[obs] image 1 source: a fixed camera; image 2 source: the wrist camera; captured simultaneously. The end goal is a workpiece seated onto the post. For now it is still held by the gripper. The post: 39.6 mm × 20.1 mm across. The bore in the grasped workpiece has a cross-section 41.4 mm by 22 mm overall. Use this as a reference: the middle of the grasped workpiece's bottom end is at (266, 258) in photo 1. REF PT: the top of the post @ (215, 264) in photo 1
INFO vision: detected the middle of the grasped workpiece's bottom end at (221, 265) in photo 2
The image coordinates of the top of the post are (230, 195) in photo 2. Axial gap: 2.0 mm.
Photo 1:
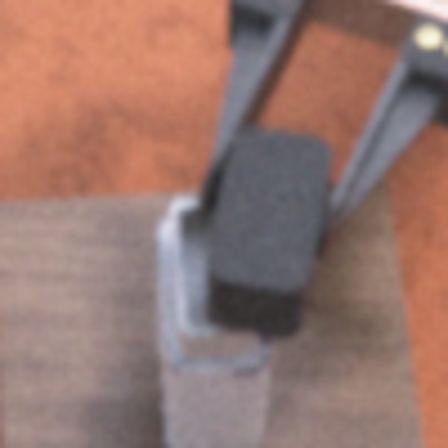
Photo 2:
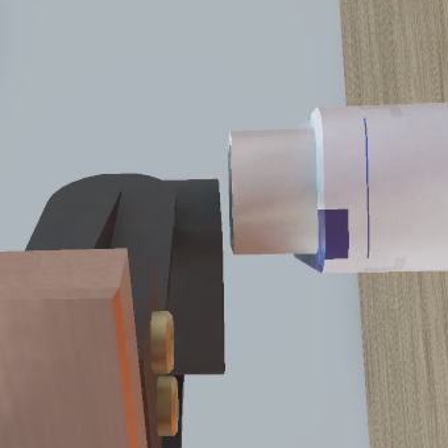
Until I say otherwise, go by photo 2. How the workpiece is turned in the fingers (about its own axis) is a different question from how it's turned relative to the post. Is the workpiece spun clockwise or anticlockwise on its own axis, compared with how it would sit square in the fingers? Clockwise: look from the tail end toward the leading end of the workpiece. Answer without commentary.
anticlockwise
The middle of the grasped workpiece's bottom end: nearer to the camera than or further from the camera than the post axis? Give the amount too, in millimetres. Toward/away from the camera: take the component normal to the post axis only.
further, 0.5 mm
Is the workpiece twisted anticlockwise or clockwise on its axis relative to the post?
clockwise
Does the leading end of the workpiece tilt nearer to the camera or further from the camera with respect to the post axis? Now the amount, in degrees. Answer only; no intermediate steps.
further, 1 deg
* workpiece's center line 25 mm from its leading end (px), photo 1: (270, 207)
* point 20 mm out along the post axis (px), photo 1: (217, 225)
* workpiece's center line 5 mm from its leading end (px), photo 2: (194, 266)
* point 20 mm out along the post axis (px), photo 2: (123, 198)
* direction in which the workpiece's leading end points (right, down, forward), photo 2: [1.00, -0.02, -0.08]
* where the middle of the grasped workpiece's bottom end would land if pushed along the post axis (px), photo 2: (232, 265)
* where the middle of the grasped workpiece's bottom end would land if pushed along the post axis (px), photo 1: (266, 262)
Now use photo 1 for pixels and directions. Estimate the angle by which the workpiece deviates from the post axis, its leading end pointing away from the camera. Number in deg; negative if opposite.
0
